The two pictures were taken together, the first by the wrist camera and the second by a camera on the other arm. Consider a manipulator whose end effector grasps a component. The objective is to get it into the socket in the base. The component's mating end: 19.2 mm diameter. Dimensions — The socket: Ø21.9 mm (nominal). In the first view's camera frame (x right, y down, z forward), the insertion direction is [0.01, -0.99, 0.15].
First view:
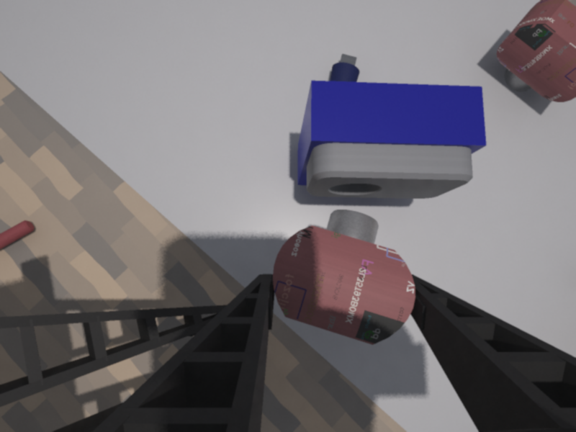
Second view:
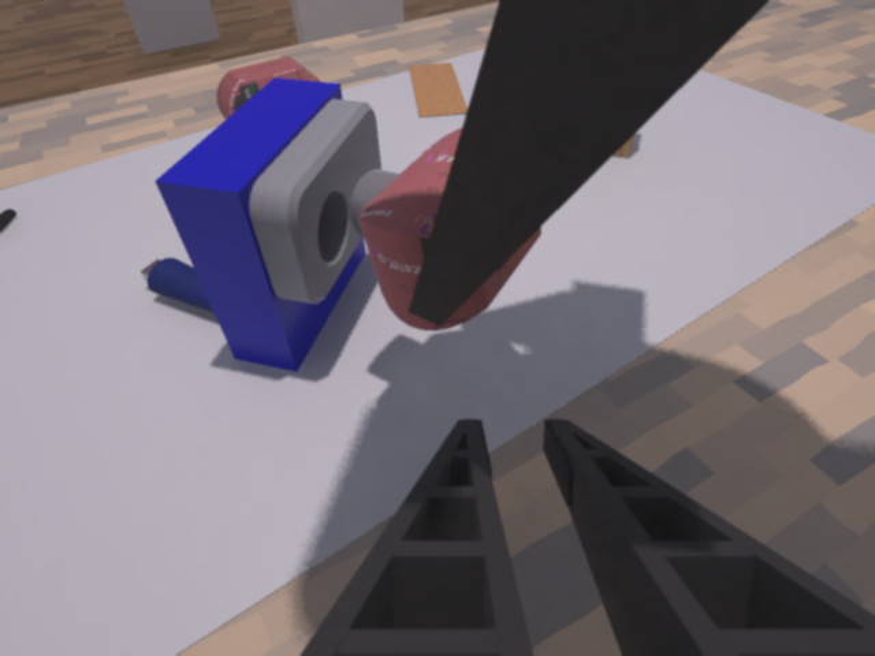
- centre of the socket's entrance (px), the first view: (354, 189)
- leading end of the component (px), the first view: (354, 218)
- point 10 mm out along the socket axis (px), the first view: (355, 212)
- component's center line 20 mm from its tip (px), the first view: (341, 267)
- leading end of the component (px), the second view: (371, 204)
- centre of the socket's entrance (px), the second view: (334, 227)
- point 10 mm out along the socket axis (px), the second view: (365, 232)
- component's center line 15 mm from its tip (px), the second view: (416, 215)
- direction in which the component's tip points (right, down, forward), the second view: [-0.84, -0.29, 0.46]
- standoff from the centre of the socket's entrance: 14.6 mm
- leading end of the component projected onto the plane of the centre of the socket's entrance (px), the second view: (323, 197)
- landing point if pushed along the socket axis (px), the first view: (354, 182)
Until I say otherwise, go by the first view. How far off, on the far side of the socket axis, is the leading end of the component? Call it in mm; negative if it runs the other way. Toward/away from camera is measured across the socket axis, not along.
-13.1
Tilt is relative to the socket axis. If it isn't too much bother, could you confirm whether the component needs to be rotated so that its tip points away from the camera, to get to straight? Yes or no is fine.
No
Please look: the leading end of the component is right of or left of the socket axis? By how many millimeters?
0.2 mm left
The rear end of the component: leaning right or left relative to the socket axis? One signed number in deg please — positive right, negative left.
-15
